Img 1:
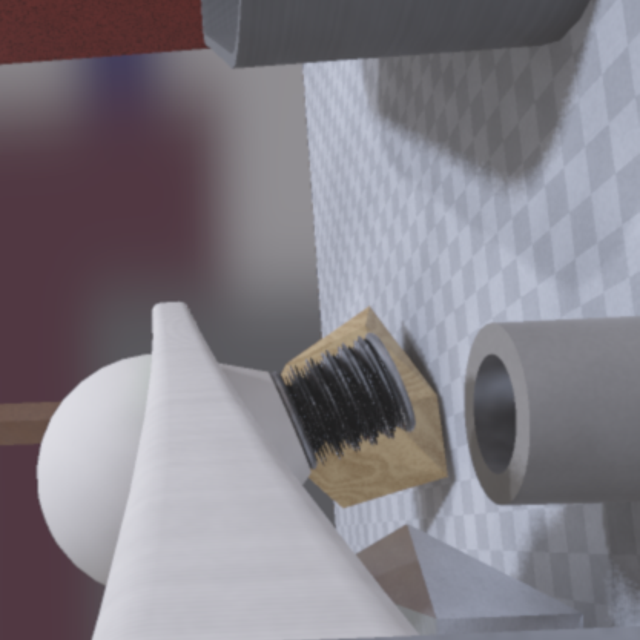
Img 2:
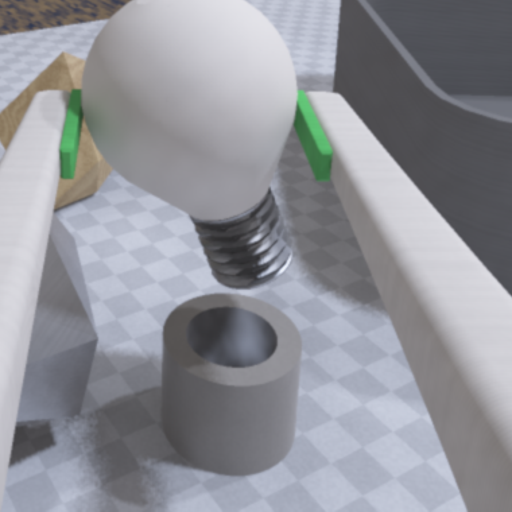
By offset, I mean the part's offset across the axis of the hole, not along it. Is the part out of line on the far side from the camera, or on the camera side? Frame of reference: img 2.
On the far side from the camera, 5.4 mm.

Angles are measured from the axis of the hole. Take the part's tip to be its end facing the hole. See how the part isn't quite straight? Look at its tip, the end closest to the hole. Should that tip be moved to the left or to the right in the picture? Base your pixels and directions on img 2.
Left

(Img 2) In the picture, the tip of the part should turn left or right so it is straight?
left

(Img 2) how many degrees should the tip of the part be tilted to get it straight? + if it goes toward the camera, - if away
+6°

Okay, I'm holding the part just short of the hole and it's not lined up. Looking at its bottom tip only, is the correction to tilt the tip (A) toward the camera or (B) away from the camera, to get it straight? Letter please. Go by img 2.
A

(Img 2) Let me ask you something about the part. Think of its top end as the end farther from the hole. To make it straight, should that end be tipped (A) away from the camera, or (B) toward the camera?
A

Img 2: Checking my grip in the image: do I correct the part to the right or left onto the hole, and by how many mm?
Left, 3.5 mm
